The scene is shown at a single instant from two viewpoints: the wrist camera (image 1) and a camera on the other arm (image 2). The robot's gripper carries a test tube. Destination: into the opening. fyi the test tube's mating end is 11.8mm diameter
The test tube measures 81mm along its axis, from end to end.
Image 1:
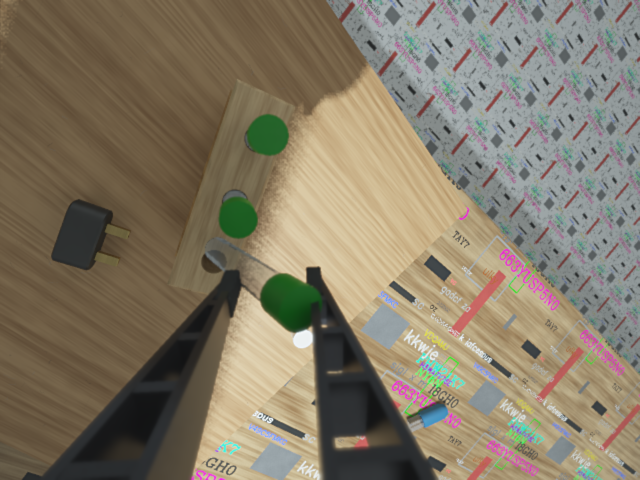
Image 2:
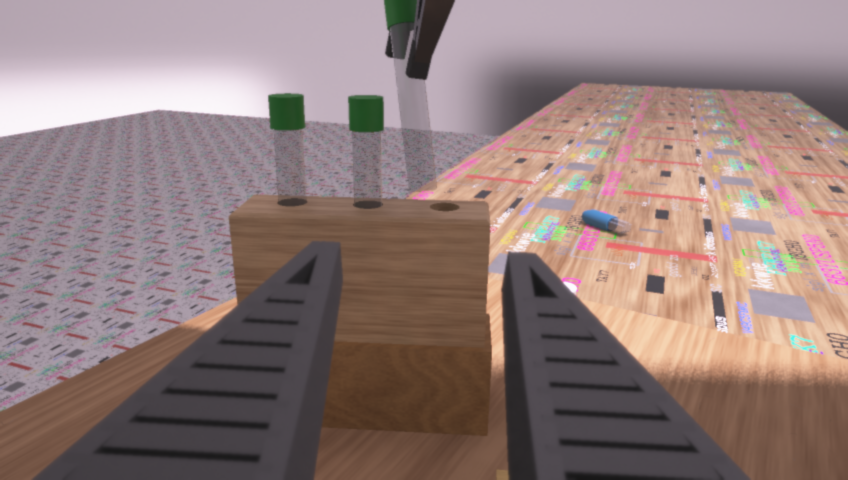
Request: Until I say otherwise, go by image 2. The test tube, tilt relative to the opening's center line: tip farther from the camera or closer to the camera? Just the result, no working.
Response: Closer
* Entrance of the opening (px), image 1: x=214, y=261
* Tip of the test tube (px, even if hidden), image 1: x=216, y=248
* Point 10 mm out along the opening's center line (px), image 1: x=213, y=268
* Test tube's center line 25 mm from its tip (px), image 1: x=234, y=261
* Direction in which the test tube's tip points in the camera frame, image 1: [-0.54, -0.18, 0.82]
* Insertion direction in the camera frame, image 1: [-0.25, -0.24, 0.94]
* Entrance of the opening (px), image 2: x=444, y=206
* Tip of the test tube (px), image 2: x=423, y=191
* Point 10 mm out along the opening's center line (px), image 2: x=445, y=183
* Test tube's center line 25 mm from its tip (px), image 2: x=416, y=131
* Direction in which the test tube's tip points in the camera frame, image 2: [0.12, 0.99, 0.05]
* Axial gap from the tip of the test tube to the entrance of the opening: 7.0 mm
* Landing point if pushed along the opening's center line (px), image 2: x=423, y=207
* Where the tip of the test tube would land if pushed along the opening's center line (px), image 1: x=216, y=244
